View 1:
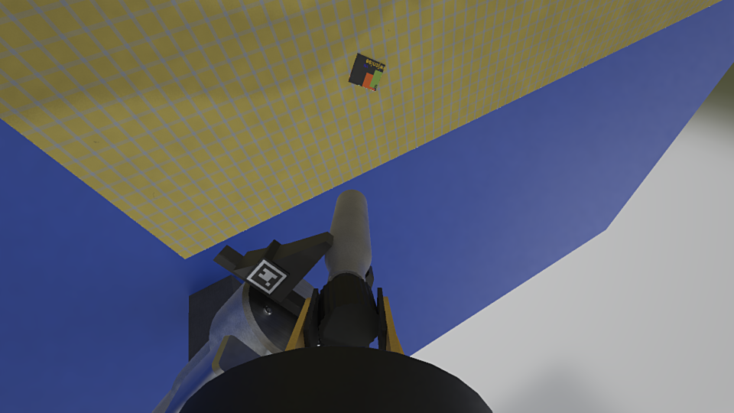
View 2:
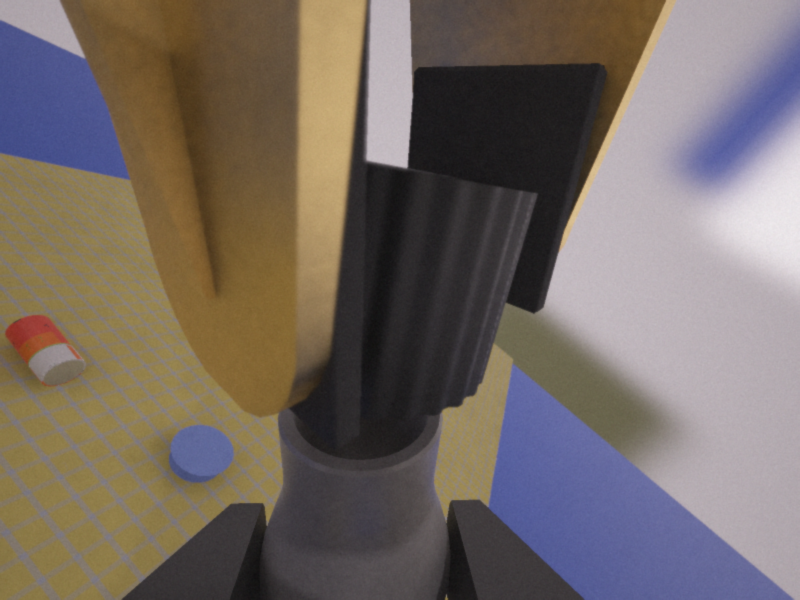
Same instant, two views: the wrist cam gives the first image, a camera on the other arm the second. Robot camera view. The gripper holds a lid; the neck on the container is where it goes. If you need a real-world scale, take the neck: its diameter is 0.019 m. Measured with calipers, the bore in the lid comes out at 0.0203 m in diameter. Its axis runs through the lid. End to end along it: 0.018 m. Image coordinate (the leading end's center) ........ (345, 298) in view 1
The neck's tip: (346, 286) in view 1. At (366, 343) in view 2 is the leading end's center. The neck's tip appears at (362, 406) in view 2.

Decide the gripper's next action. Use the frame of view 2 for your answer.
Swing the lid's rear end 6° left and 5° toward the camera, pivoting on its leading end. Then push it straight on.
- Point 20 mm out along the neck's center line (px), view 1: (344, 316)
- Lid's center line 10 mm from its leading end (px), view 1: (348, 314)
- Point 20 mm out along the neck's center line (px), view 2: (367, 240)
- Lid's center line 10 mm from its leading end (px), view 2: (380, 252)
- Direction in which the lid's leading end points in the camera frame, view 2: [-0.18, 0.92, 0.35]
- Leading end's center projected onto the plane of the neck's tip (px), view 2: (364, 406)
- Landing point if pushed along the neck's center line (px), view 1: (346, 286)
